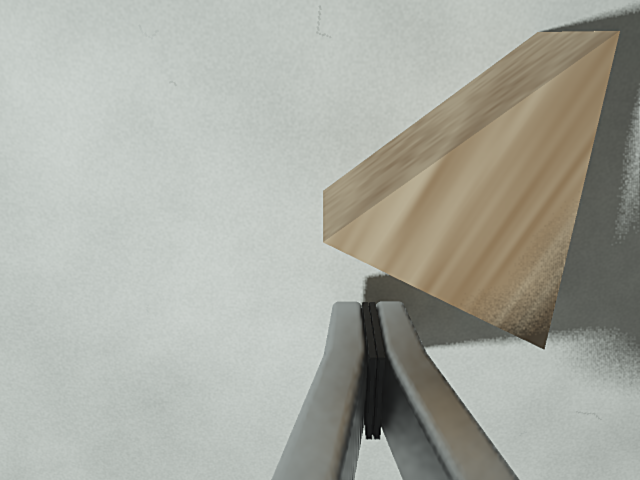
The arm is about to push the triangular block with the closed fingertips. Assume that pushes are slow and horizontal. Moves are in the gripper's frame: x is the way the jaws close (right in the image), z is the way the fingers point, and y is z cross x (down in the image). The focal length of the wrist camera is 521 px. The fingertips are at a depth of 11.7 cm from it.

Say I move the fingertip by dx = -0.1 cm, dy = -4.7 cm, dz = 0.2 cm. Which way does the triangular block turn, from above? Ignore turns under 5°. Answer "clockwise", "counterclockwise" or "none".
clockwise

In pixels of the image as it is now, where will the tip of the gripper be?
(369, 127)

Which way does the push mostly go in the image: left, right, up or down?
up

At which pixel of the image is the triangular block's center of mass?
(466, 193)
